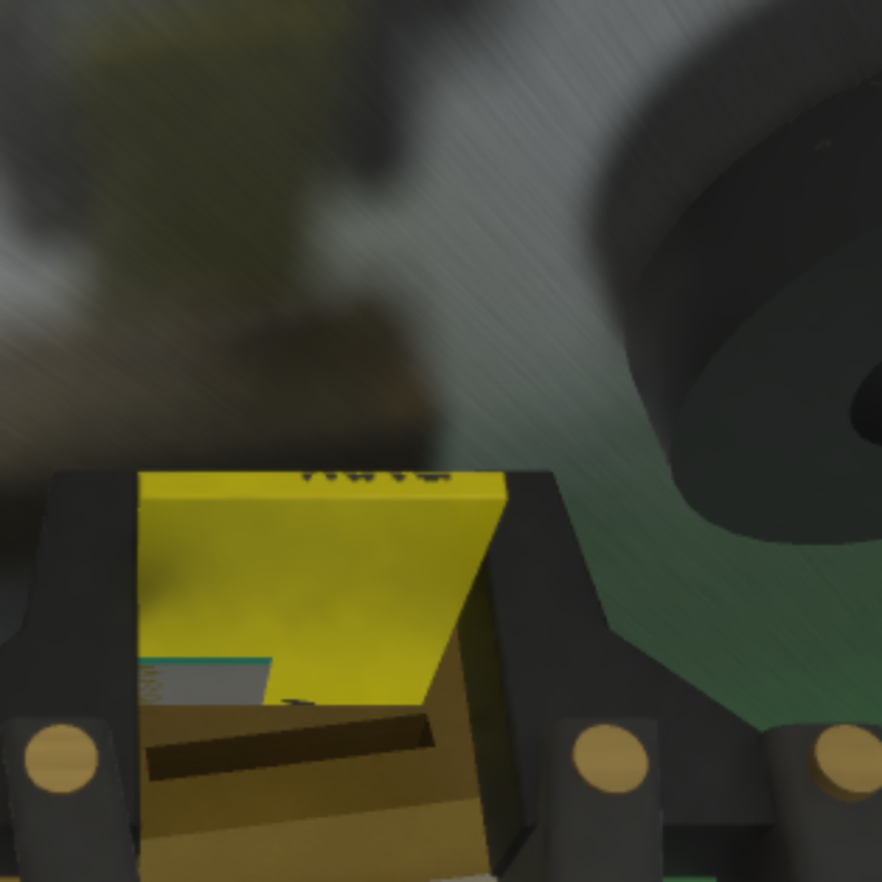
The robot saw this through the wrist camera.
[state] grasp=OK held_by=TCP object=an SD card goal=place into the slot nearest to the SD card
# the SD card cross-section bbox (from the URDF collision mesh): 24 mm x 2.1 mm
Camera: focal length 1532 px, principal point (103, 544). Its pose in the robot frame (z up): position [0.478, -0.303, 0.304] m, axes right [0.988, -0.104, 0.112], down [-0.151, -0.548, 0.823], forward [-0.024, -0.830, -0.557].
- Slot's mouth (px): (289, 747)
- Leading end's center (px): (276, 694)
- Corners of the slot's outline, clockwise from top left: (144, 747), (426, 713), (435, 746), (149, 781)
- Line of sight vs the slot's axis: 27°
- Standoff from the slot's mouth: 8.8 mm
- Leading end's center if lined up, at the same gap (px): (295, 700)
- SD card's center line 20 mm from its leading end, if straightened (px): (289, 563)
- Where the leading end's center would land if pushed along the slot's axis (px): (271, 741)
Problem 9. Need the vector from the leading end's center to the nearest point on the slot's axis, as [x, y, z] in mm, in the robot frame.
[1.5, -0.1, 0.8]
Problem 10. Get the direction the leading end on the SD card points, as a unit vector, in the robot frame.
[-0.10, -0.99, -0.05]
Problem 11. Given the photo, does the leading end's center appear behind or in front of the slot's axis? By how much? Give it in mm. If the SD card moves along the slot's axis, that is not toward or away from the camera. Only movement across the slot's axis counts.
0.3 mm behind
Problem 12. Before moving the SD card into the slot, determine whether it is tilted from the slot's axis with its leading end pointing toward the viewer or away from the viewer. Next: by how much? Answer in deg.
2° away
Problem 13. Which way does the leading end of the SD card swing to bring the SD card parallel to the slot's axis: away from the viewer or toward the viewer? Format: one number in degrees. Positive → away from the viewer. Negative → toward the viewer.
-2
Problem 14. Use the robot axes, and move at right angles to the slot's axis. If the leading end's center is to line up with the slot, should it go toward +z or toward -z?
+z
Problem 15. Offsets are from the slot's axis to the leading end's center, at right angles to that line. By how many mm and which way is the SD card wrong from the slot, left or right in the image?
1.7 mm left
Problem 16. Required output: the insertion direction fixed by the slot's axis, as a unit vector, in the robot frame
[-0.06, -1.00, 0.00]
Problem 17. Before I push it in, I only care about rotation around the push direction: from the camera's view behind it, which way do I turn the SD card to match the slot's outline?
Counterclockwise
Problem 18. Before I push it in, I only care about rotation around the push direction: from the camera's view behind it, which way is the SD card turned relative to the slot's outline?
Clockwise
